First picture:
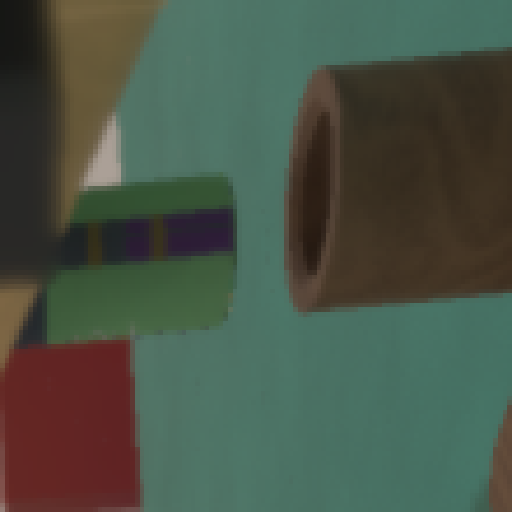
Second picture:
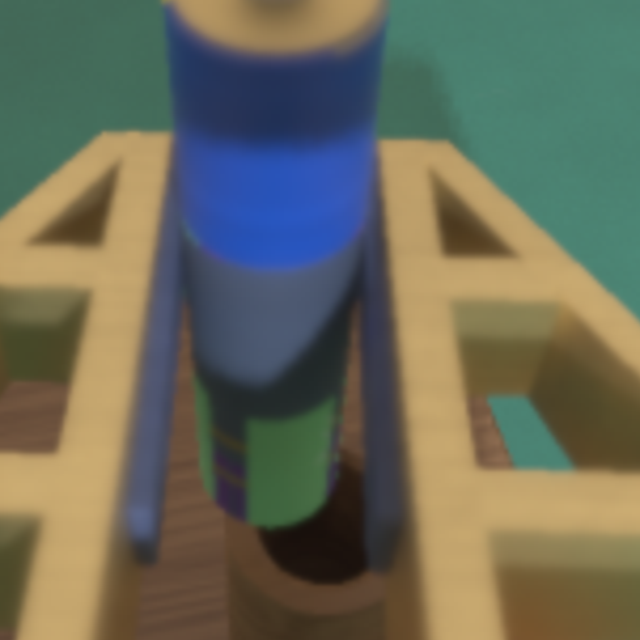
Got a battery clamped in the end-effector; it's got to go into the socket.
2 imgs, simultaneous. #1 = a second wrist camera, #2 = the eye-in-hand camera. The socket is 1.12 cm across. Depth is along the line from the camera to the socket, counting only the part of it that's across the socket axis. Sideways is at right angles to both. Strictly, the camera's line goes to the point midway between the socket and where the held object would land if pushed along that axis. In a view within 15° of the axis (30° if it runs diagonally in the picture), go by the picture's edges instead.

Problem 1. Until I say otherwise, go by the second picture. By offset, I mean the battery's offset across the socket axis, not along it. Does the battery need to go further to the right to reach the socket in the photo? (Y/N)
Y

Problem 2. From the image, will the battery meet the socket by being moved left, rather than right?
No
